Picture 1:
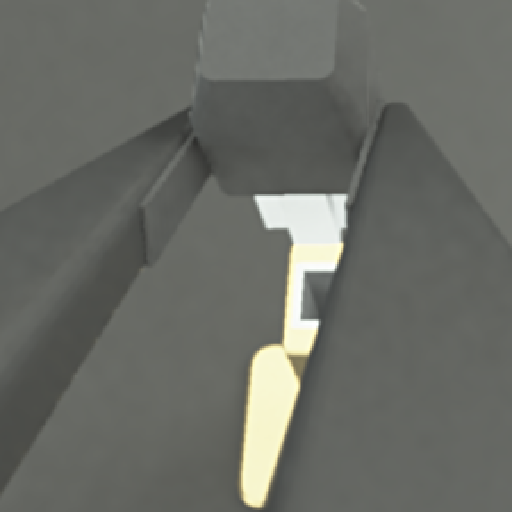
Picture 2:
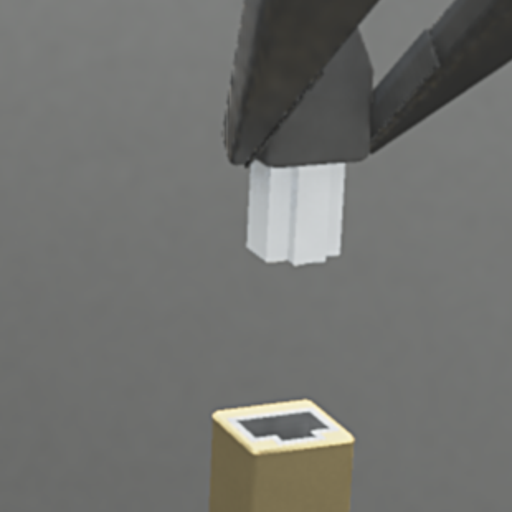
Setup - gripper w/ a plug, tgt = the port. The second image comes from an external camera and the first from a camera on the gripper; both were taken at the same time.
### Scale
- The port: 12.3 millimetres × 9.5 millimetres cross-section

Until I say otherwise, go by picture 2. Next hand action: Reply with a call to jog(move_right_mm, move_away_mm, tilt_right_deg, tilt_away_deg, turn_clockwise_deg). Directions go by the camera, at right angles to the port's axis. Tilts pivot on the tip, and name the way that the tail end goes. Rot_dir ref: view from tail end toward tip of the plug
jog(-0.1, 0.3, 0, 0, 0)
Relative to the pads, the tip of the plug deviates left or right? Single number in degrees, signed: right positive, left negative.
0
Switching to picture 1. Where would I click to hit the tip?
(320, 202)
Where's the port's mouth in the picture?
(348, 295)
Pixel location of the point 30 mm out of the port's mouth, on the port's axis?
(316, 187)
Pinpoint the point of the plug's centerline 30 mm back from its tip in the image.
(278, 54)
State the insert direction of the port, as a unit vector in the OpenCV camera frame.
[0.02, 0.50, 0.86]
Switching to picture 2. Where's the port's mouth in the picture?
(282, 424)
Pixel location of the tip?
(293, 252)
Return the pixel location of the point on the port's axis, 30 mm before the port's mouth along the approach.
(293, 231)
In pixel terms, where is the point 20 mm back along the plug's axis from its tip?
(300, 118)
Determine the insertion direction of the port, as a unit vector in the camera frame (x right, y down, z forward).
[-0.03, 0.96, 0.29]
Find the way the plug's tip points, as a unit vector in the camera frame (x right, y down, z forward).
[-0.04, 0.96, 0.29]
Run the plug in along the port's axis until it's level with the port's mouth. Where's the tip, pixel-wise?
(283, 425)
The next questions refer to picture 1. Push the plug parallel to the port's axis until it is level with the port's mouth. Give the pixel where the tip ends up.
(348, 297)
